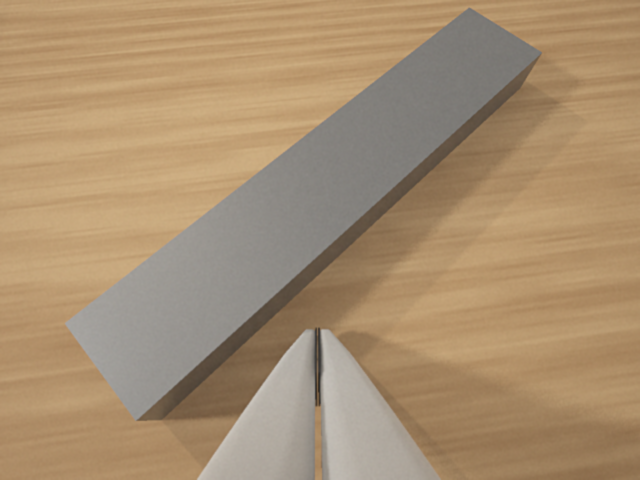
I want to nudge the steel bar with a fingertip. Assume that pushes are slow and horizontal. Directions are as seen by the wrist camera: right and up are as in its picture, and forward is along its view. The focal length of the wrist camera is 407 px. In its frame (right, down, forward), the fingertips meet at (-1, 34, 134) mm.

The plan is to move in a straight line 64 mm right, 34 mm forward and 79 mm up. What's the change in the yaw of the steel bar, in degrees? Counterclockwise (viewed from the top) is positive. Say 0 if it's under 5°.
0
